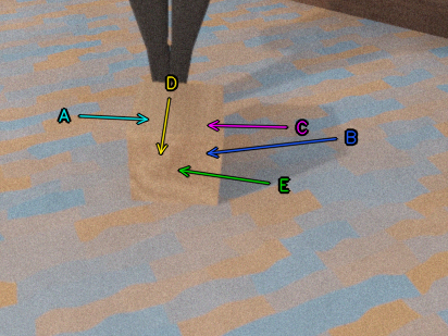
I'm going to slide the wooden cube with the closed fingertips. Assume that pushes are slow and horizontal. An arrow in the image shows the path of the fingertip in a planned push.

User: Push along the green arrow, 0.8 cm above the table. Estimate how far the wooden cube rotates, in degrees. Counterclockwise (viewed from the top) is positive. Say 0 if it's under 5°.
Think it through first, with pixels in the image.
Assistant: The push goes from (269, 183) to (179, 170).
In the image, it goes mostly left.
The center of mass is at (177, 142). Projected to the push's height, it's at (177, 158).
The push's line passes below the center of mass.
Pushing left, below the center of mass, turns it clockwise.
Answer: -32
